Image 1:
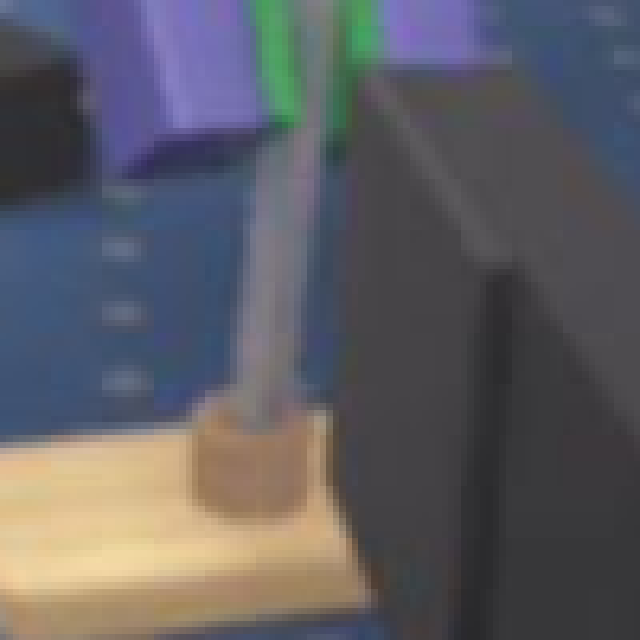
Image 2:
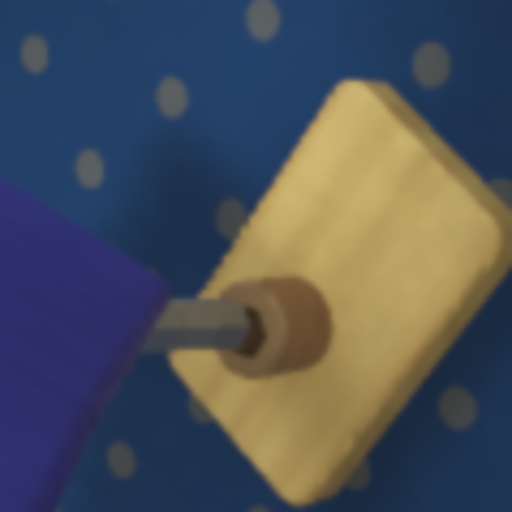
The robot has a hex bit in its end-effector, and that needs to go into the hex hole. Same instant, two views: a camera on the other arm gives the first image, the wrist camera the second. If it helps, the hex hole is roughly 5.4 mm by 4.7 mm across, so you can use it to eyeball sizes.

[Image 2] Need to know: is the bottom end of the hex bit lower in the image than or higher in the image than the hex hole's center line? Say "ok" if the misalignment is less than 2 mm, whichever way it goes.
ok

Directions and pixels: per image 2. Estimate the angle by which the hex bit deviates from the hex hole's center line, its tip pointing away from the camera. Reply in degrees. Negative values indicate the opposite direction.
-4.7

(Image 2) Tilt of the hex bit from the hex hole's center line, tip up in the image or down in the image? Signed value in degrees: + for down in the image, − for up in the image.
5.5

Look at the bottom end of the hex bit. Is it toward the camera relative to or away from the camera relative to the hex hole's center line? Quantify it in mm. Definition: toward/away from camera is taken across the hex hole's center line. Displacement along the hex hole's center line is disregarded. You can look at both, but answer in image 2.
away, 1 mm

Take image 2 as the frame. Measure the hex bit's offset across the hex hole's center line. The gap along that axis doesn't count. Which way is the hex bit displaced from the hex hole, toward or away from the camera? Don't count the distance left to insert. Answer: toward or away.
away
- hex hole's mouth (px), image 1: [252, 413]
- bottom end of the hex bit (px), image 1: [259, 415]
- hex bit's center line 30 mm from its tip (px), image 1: [299, 66]
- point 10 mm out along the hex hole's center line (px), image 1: [258, 294]
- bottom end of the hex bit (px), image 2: [233, 323]
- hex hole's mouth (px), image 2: [244, 330]
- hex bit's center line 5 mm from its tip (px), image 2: [190, 324]
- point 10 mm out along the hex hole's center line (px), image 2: [164, 343]
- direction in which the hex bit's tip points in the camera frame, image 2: [0.55, -0.05, 0.83]
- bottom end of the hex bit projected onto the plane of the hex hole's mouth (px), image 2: [236, 323]
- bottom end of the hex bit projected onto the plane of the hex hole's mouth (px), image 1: [259, 420]

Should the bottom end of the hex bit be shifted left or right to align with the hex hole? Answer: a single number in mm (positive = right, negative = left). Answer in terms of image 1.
-1
